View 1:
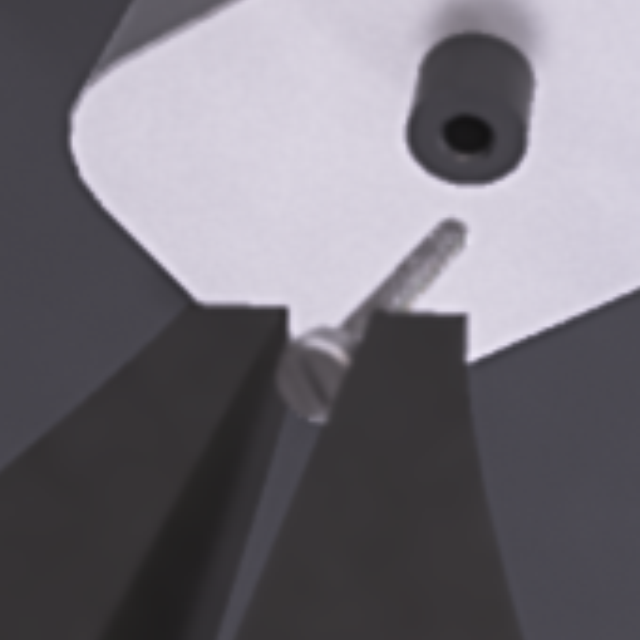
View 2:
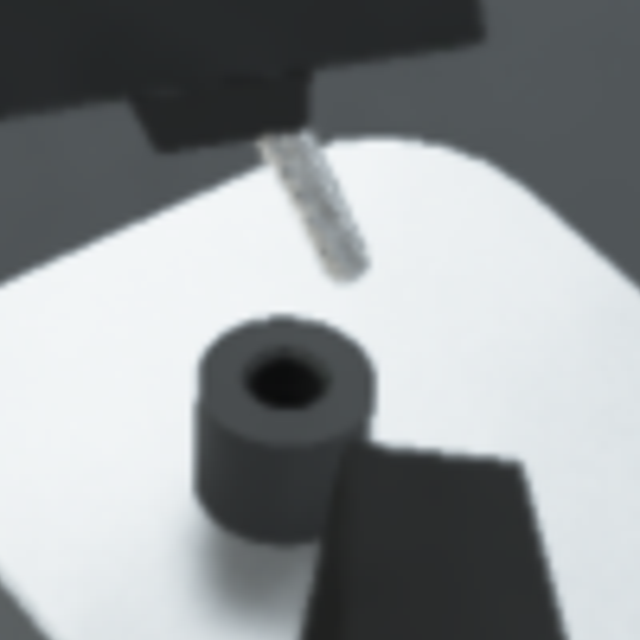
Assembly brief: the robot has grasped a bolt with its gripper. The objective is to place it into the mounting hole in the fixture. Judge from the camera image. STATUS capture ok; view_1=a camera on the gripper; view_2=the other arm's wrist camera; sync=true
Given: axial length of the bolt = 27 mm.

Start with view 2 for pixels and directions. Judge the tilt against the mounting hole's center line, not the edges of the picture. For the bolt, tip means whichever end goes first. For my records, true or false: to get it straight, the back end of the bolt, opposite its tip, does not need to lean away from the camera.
False

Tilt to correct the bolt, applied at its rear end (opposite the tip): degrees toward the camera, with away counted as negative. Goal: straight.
-15°

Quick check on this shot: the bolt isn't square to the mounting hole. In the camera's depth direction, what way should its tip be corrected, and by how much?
Toward the camera, 15°

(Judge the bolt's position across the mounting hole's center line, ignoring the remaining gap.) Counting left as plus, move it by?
3 mm

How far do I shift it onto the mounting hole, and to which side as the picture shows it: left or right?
3 mm to the left

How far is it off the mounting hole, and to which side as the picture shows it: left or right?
3 mm to the right

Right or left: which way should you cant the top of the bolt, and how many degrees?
Right, 17 degrees

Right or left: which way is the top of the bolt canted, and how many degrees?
Left, 17 degrees
